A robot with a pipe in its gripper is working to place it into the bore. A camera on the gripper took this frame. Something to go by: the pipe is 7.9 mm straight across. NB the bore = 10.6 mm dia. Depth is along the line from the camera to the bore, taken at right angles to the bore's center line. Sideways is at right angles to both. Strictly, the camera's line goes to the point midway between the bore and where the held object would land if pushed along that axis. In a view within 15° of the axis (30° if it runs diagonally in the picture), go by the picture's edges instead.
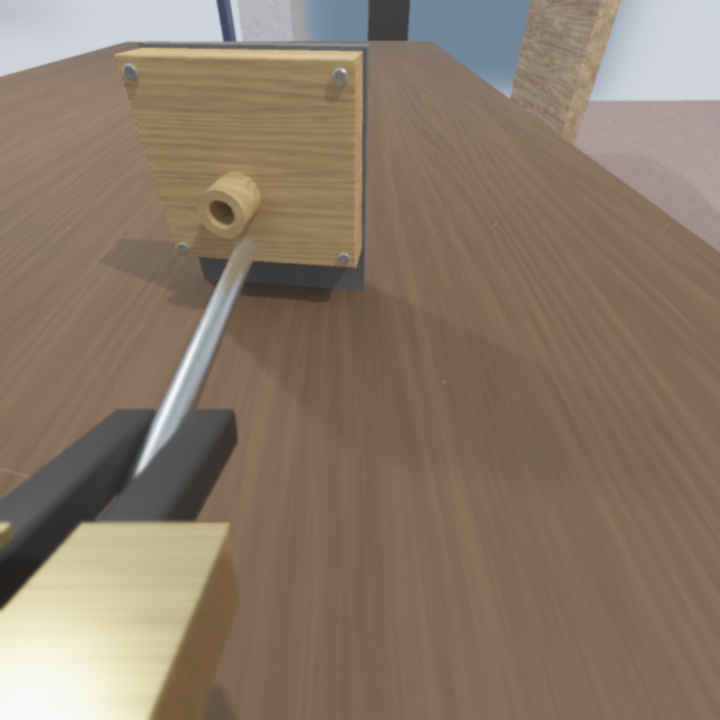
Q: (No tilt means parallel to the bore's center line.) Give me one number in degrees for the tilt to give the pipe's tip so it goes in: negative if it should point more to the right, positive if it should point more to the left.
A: -5°
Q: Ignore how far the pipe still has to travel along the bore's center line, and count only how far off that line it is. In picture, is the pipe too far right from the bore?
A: Yes
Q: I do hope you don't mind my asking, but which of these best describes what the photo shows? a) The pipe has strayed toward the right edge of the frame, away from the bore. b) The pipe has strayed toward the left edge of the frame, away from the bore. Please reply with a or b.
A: a
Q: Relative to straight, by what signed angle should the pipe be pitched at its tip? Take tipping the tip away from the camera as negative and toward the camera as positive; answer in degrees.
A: +6°
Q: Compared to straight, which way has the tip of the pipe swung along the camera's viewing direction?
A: Away from the camera
